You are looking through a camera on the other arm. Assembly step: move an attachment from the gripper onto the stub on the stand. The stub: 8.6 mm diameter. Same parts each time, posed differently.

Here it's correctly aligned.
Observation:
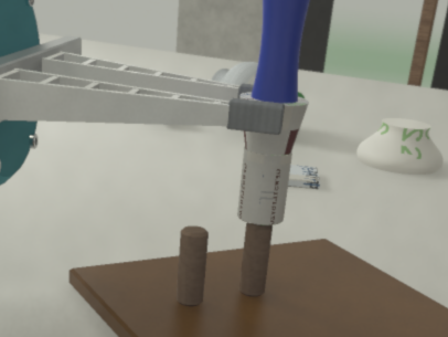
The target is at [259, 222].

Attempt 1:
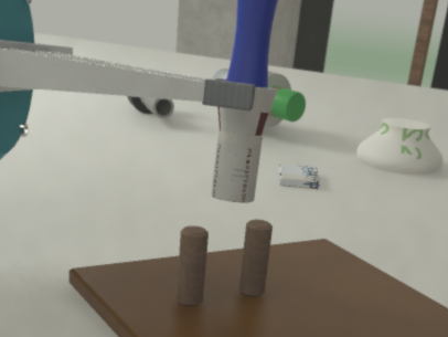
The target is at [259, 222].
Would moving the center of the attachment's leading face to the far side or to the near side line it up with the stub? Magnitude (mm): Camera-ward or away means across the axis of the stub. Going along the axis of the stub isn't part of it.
Near side, 19.9 mm
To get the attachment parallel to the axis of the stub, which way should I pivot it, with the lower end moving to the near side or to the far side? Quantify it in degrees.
Far side, 7°
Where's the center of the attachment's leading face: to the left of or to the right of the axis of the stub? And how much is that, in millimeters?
Left, 9.7 mm

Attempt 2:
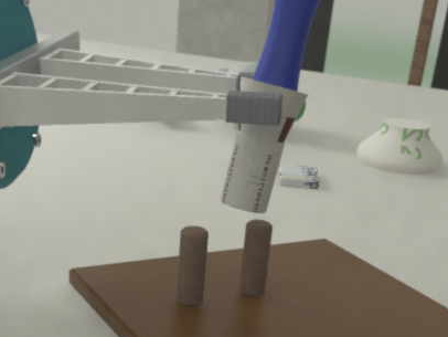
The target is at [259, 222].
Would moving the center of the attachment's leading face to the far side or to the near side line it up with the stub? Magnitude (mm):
Far side, 3.5 mm
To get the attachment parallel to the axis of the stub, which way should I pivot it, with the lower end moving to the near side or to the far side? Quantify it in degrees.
Far side, 8°
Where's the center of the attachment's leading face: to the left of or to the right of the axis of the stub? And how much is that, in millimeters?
Left, 5.7 mm

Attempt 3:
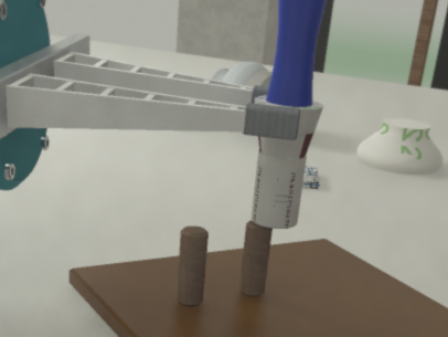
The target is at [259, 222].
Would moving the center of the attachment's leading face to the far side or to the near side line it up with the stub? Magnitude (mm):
Far side, 0.2 mm
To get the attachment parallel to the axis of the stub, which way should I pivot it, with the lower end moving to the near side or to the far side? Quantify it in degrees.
0°
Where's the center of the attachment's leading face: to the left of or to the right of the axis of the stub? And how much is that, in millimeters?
Right, 4.4 mm
